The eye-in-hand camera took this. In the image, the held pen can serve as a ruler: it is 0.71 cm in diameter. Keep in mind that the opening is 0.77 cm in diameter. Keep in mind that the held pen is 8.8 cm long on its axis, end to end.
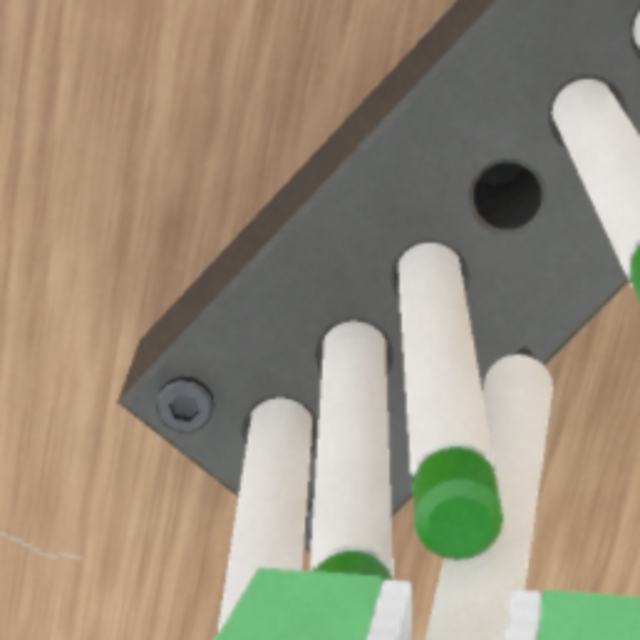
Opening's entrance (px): (508, 197)
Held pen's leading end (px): (525, 348)
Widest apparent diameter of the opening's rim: 69 px
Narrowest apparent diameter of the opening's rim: 67 px
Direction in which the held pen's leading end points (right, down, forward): [0.02, -0.45, 0.90]
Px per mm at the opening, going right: 8.9
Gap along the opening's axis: 1.16 cm
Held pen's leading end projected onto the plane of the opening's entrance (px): (517, 315)
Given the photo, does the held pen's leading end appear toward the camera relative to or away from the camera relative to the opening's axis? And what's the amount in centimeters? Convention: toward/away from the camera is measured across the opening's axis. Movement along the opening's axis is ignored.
Away, 1.37 cm
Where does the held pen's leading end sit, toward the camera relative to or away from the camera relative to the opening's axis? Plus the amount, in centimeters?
Away, 1.37 cm
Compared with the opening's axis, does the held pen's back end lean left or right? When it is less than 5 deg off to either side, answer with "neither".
Left
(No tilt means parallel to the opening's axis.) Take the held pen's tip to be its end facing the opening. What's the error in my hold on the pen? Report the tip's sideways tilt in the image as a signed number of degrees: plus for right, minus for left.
9°
